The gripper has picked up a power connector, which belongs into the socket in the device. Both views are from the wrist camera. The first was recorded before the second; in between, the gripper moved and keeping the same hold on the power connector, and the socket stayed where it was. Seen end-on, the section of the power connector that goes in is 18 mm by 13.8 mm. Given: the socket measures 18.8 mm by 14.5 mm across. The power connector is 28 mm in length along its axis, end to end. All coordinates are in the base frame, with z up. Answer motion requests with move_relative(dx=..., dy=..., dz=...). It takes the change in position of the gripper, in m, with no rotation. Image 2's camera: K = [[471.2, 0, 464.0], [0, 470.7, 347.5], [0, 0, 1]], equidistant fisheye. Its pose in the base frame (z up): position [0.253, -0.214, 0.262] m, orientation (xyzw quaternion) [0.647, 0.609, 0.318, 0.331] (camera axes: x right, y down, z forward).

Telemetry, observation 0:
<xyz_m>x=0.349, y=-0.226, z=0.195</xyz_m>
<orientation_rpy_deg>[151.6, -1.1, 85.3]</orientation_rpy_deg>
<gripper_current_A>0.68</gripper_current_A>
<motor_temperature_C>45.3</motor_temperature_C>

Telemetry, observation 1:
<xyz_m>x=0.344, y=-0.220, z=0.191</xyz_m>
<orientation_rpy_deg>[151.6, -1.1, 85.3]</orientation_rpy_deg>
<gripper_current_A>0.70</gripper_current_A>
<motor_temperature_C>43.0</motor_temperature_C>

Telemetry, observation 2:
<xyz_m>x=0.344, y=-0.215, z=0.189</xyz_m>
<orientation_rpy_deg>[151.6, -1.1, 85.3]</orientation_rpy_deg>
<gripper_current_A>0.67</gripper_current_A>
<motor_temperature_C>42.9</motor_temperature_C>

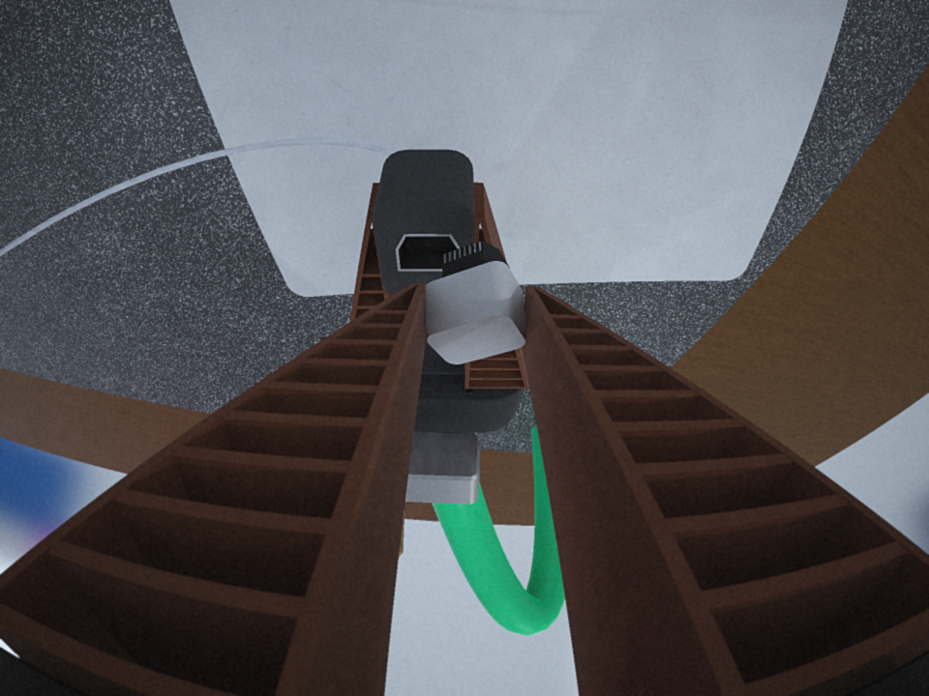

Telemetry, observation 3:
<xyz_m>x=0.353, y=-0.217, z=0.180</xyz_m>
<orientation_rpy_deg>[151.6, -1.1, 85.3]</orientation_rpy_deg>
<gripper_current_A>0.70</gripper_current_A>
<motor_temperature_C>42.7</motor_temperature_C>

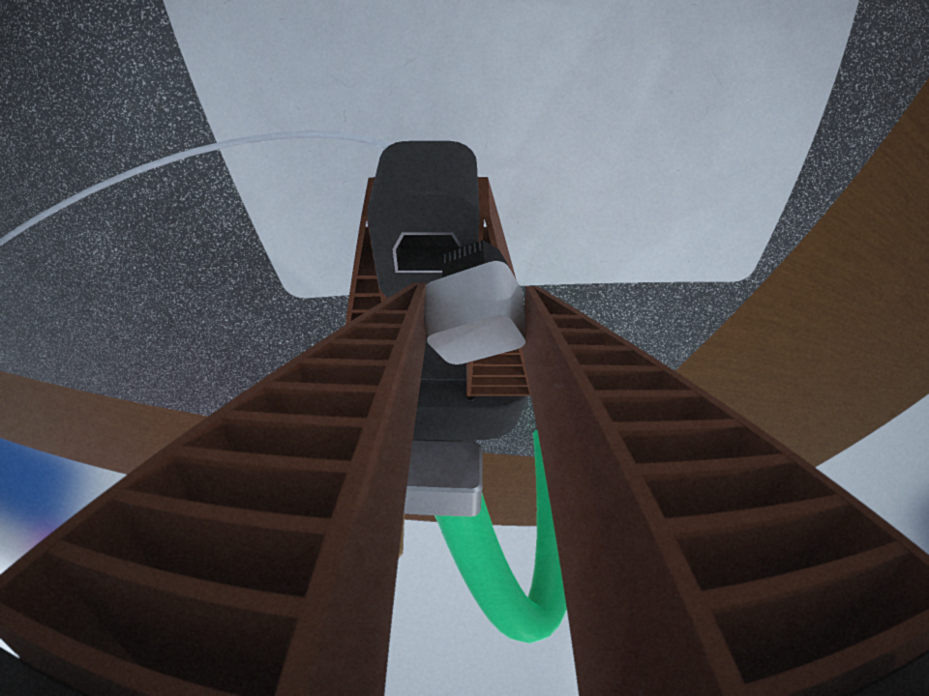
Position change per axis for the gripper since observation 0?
x=0.004, y=0.009, z=-0.015
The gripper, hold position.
move_relative(dx=0.000, dy=0.000, dz=0.000)
